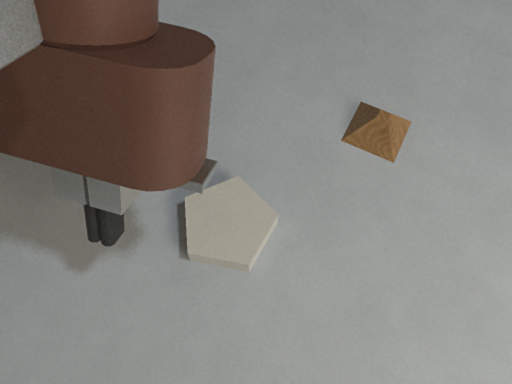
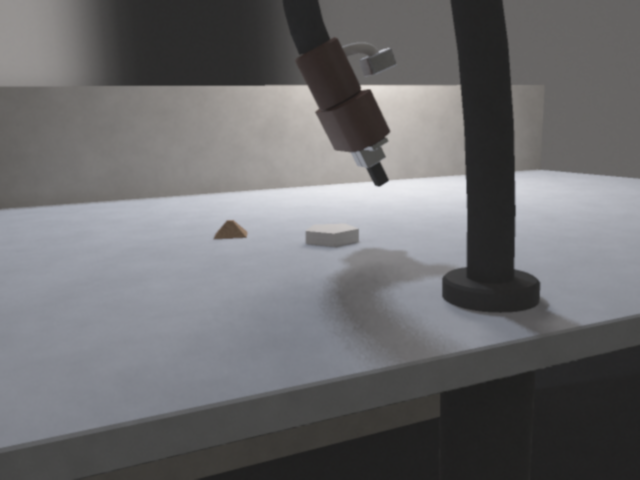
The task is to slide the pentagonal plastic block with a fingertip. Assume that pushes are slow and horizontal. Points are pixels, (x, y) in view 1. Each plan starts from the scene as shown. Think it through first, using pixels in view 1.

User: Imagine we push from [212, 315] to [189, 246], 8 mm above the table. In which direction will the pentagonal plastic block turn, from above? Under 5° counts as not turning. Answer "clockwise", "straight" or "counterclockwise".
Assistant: Center of mass: [228, 224]
Looking along the push, its line passes 35 mm left of the center of mass.
Pushing on the left turns it clockwise.
Answer: clockwise

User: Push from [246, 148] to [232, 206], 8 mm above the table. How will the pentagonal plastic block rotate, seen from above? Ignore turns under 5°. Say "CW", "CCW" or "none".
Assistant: Center of mass: [228, 224]
The line of the push goes through the center of mass.
That leaves almost no lever to turn it.
Answer: none
